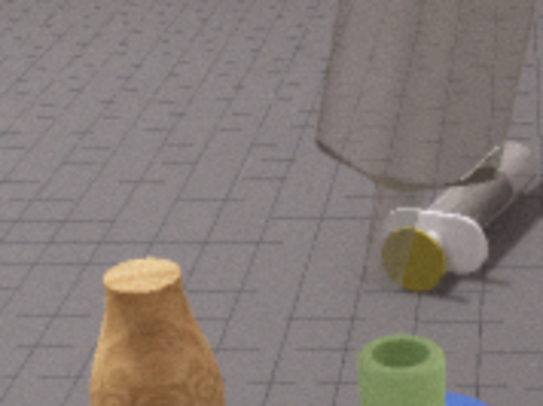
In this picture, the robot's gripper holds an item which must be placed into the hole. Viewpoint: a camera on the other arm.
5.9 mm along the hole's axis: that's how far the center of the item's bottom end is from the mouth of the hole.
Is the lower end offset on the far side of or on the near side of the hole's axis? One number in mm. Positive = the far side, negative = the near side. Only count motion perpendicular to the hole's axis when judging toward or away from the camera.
4

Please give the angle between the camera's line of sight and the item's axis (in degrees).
69.3

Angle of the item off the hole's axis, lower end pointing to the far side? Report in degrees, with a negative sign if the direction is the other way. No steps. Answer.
-5.1

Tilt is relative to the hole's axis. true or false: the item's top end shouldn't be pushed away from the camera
true

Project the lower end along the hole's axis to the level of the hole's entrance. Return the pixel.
(383, 335)

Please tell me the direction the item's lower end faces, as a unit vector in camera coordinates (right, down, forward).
[-0.13, 0.93, 0.34]

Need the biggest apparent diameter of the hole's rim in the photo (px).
58

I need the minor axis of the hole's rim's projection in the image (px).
28

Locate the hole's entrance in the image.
(400, 353)

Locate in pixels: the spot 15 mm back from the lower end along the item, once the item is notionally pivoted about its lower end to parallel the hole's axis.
(374, 138)

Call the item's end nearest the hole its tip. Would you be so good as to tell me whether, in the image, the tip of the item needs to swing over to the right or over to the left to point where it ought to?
It needs to swing 12.8° over to the right.

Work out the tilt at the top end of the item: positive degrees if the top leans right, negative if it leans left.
+12.8°

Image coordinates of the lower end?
(381, 282)

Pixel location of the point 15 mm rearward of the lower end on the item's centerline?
(409, 136)

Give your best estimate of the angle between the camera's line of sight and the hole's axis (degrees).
60.9
